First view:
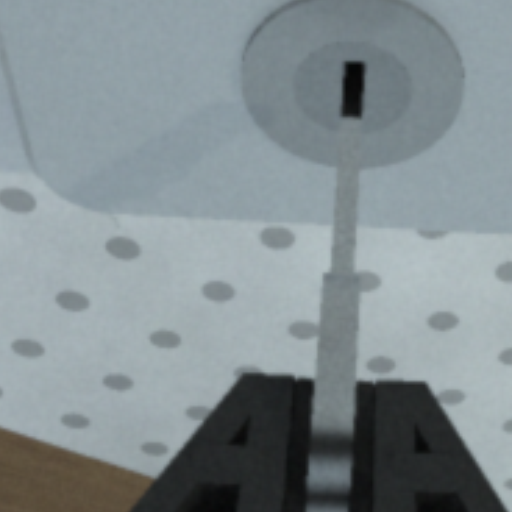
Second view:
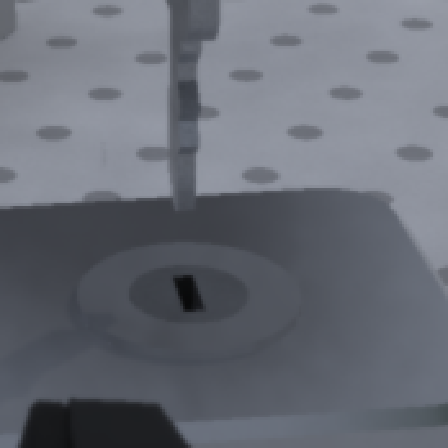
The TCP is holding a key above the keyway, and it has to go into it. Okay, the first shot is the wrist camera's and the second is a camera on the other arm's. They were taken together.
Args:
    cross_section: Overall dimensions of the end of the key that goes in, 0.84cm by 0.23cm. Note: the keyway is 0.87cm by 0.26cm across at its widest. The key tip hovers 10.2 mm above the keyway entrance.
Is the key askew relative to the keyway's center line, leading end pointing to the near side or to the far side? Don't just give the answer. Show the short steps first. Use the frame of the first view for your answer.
Leading end at [351, 124]
30 mm back along its center line: [336, 359]
If it were straight, that would be at [343, 343]
The difference has a component of 17.1 px to the far side
At about 6.19 px/mm, that's 17.1 / 6.19 = 2.8 mm
Its back end leans asin(2.8 / 30) = 5° that way, so its leading end points to the near side
=> near side
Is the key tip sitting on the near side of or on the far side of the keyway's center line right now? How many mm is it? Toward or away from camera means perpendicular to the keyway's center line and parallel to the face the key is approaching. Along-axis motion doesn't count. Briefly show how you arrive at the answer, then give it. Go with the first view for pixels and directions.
The first view: leading end at [351, 124], keyway at [353, 89]
The second view: leading end at [183, 204], keyway at [188, 293]
Let g be the gap along the axis, d the offset away from the first view's camera, and s the offset to the right in the first view
s ≈ -0.1 mm
In the first view it looks 3.9 mm out along the axis: 0.65 g + 0.76 d = 3.9
In the second view it looks 10.6 mm out along the axis: 0.88 g - 0.47 d + 0.09 s = 10.6
Solving: g = 10.2 mm, d = -3.6 mm
=> 3.6 mm to the near side
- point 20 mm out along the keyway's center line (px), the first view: [348, 210]
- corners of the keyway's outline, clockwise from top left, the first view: [343, 60], [366, 61], [362, 117], [340, 116]
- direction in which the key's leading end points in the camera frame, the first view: [-0.01, -0.82, 0.57]
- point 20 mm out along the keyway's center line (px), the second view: [190, 142]
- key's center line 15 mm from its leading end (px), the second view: [185, 94]
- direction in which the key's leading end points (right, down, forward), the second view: [0.05, 0.86, 0.51]
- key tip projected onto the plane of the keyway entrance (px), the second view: [182, 279]
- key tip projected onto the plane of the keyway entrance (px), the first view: [353, 66]
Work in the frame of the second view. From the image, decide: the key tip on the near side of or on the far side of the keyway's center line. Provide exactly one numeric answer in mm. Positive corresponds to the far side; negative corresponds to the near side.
3.5
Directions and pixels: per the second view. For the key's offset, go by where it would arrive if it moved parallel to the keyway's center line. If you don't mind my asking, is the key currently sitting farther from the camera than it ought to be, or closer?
farther
